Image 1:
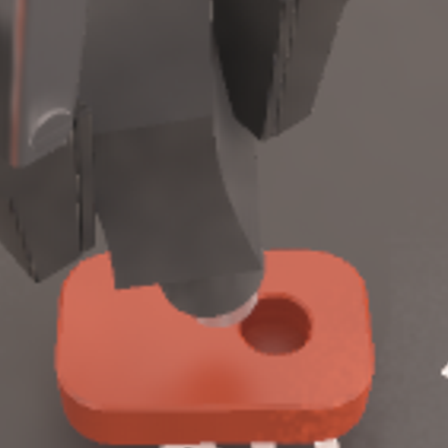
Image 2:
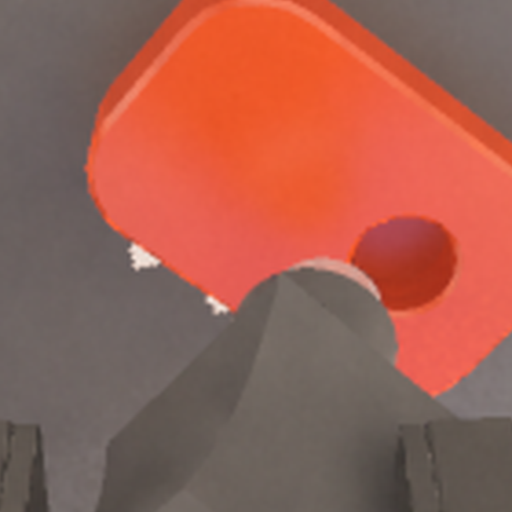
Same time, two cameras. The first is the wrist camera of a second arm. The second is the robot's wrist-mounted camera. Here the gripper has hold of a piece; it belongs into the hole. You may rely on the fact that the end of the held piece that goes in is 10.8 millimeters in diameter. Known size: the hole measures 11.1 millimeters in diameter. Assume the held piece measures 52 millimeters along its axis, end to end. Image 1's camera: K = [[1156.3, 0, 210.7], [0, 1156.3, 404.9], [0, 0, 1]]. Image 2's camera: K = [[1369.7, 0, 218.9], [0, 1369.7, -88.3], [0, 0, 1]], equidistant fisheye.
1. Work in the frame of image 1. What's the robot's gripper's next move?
Tilt the piece's rear end 12 degrees to the right and 7 degrees away from the viewer, pivoting on its leading end. Move the piece 0.008 m to the right and 0.004 m away from the viewer. Then push it straight in.
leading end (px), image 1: [222, 296]
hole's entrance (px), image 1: [275, 323]
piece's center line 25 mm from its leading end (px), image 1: [183, 195]
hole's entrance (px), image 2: [404, 267]
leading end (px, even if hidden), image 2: [326, 307]
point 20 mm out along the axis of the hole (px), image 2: [431, 372]
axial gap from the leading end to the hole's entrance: 0.012 m
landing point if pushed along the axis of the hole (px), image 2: [318, 248]
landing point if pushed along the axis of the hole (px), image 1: [221, 343]
